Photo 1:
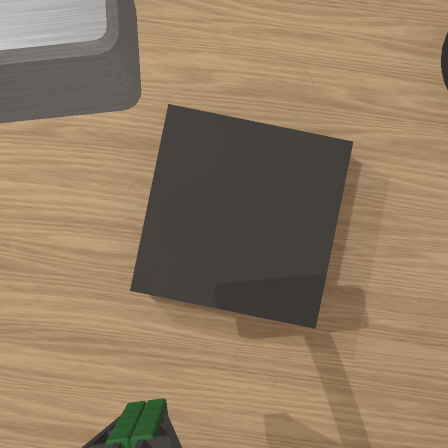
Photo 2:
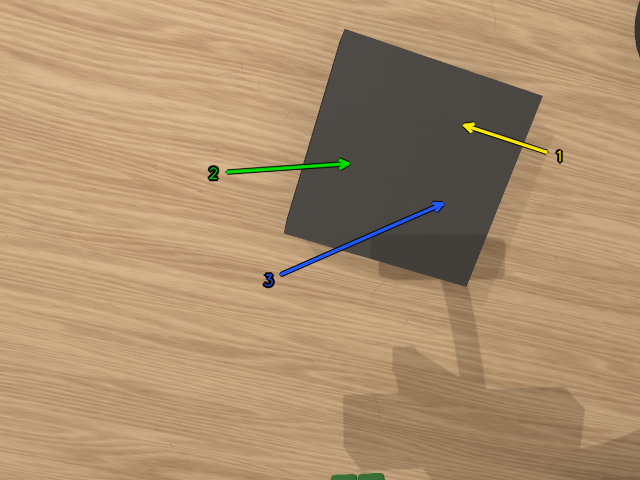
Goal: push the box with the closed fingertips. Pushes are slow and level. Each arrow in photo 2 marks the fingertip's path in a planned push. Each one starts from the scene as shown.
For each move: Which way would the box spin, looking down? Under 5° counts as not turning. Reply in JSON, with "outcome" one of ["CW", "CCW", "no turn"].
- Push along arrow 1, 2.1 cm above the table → {"outcome": "CCW"}
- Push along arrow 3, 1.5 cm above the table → {"outcome": "CCW"}
